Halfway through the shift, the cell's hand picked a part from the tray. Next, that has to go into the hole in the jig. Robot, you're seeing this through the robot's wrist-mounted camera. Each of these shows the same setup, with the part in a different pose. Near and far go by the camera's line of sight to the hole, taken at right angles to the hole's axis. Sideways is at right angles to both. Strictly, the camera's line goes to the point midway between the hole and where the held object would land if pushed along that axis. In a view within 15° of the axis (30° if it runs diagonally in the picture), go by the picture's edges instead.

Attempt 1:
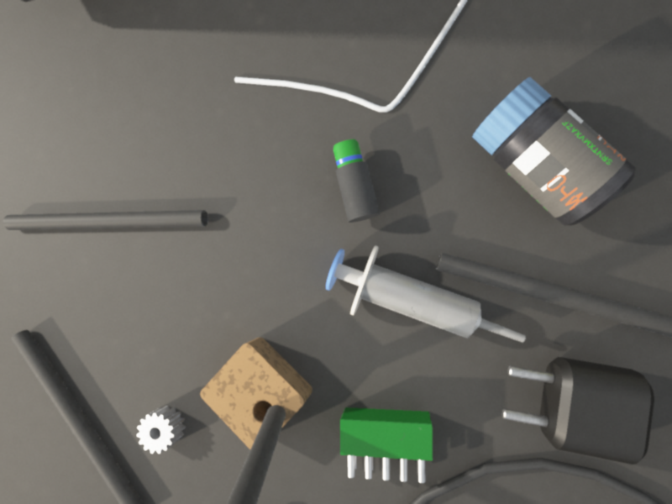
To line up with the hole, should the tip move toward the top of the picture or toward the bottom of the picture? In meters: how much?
0.000 m

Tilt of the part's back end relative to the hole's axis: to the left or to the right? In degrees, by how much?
7.6° right

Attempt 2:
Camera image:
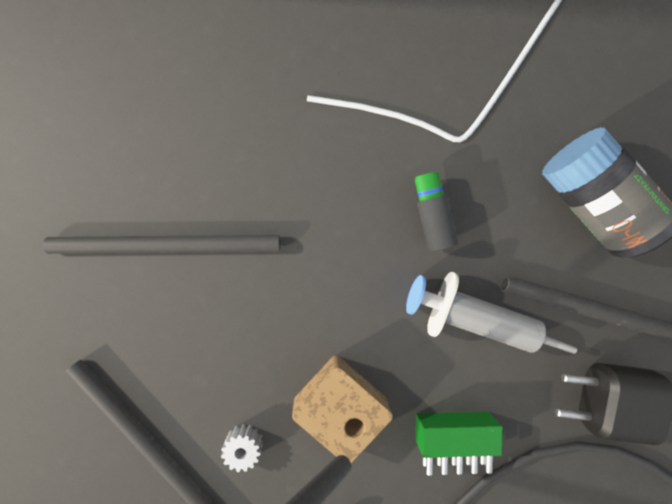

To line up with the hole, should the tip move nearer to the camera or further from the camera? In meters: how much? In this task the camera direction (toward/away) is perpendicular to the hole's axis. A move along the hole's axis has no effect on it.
0.003 m nearer

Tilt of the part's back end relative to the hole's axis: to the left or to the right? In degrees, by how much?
18.3° left

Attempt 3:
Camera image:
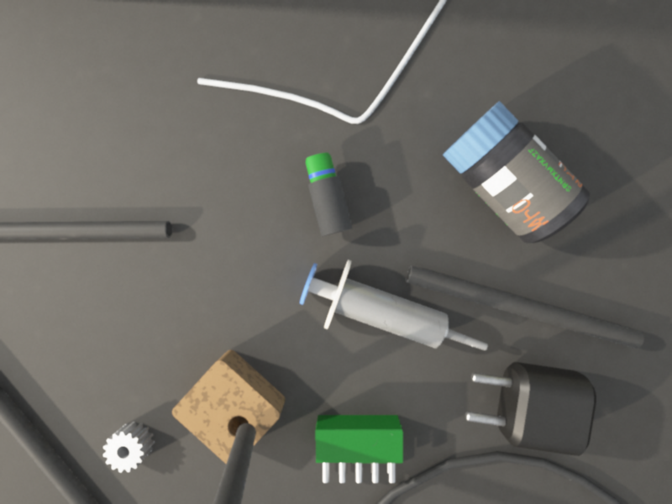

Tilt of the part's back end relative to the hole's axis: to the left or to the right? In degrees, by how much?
4.4° right
